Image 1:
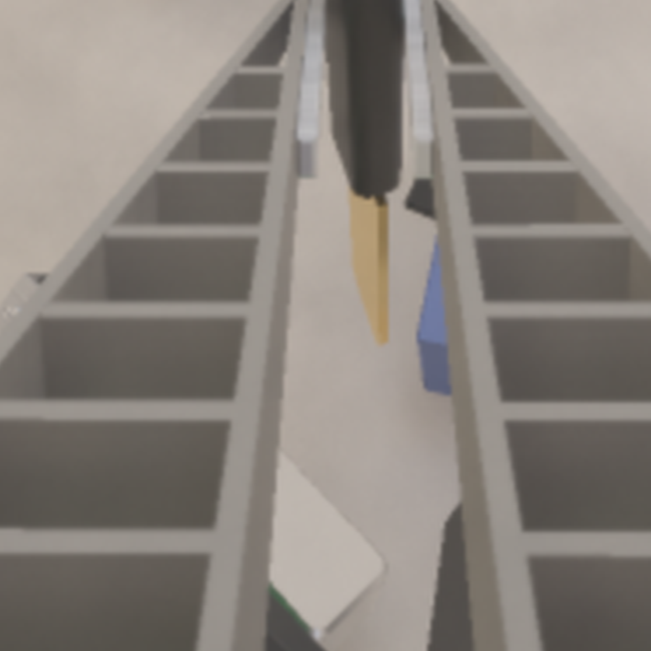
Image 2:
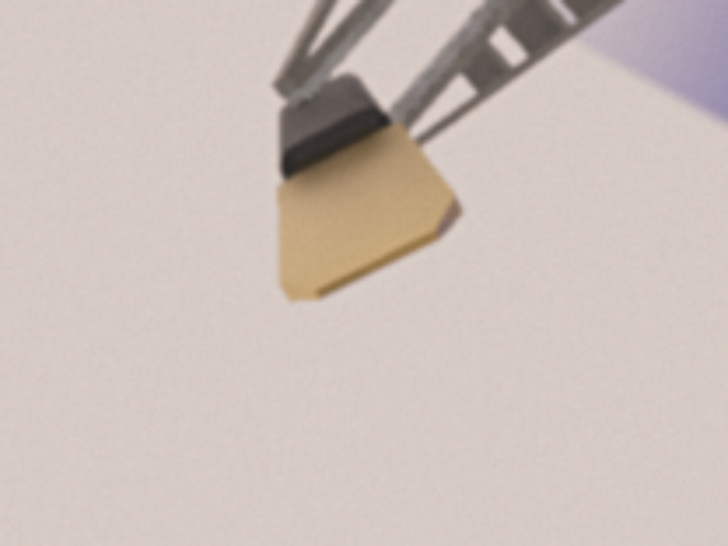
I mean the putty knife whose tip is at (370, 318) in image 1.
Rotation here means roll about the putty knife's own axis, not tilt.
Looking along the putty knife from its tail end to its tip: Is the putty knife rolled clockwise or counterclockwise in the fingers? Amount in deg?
18° counterclockwise

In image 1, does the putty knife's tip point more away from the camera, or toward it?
away

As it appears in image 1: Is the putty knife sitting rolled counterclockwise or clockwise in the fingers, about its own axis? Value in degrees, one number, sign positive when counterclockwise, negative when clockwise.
18
